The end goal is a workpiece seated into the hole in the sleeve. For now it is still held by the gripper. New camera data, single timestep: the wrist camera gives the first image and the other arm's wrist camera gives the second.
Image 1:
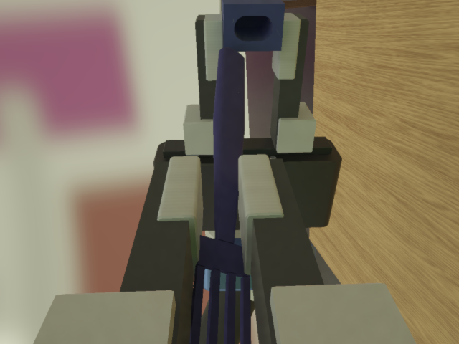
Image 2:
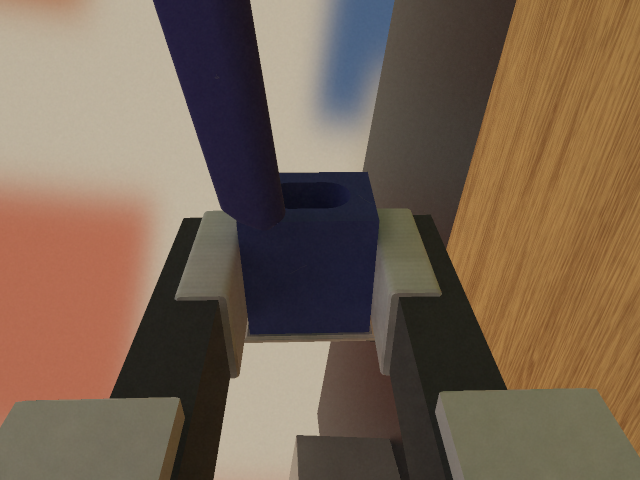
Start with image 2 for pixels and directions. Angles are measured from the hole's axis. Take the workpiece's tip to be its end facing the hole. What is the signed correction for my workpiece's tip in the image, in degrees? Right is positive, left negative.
-5°
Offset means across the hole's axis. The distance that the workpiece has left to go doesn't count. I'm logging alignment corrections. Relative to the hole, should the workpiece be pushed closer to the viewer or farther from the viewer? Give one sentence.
It should be pushed farther from the viewer.
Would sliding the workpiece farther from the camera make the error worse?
No
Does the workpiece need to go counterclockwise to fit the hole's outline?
Yes
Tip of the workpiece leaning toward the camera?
No
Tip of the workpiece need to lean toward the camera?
Yes
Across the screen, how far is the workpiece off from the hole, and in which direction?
12.5 mm to the left
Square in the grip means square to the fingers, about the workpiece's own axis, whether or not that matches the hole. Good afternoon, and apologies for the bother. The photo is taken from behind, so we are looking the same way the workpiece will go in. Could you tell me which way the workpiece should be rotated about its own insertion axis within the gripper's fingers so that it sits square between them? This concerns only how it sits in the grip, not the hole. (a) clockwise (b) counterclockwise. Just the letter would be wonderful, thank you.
b
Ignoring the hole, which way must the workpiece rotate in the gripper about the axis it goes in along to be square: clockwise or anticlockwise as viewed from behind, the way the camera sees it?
anticlockwise
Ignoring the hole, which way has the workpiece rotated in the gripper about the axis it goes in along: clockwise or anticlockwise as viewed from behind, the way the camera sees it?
clockwise
